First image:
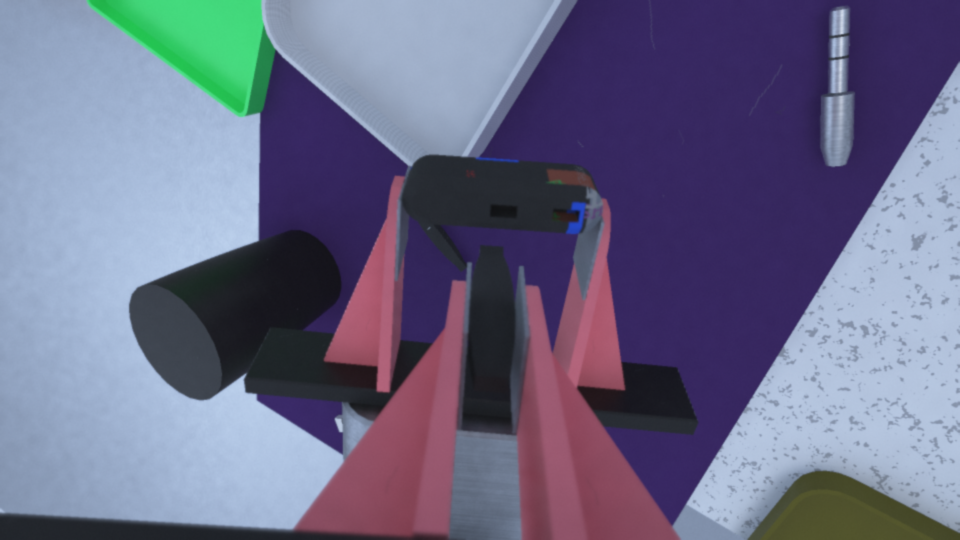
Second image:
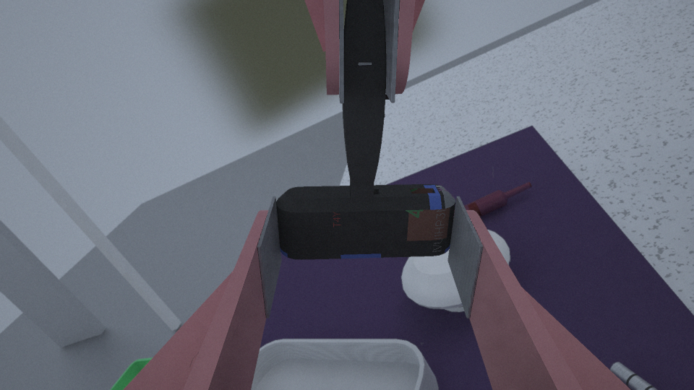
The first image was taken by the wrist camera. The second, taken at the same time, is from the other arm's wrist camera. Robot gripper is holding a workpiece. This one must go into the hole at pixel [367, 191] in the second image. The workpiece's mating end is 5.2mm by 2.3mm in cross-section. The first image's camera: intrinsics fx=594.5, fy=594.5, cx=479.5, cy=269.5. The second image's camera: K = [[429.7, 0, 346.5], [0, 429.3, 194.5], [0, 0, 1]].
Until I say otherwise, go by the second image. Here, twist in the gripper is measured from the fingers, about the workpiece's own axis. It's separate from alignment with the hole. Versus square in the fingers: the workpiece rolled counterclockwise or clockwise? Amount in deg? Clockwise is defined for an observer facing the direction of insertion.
0°

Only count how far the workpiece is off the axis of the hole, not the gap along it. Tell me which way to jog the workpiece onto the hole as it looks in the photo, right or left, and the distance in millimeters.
Right, 1.3 millimeters

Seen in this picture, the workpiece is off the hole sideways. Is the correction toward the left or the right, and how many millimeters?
Toward the right, 1.3 mm

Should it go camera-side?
No.

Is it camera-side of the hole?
Yes.

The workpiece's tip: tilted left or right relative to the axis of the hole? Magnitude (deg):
0°

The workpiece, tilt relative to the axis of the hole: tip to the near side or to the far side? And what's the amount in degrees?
0°

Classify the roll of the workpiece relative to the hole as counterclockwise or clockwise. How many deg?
0°
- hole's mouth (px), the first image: (503, 211)
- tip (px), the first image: (491, 249)
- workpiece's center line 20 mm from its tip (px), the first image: (491, 298)
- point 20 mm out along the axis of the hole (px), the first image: (505, 254)
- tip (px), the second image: (361, 199)
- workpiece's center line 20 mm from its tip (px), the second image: (363, 113)
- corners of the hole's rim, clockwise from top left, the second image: (355, 189), (378, 189), (380, 194), (355, 194)
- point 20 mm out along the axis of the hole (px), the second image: (369, 113)
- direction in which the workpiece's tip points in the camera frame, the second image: [0.00, 0.89, 0.45]
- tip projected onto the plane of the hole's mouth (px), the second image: (361, 208)
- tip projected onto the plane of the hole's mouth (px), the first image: (491, 245)
